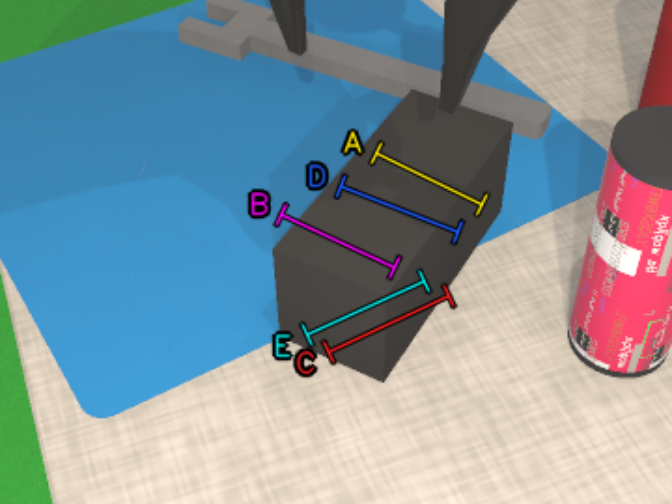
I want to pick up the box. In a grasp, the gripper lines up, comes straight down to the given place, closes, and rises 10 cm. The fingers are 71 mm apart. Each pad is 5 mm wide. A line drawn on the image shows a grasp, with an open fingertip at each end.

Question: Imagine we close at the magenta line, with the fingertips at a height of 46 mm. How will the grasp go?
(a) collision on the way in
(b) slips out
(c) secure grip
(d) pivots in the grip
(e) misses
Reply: a
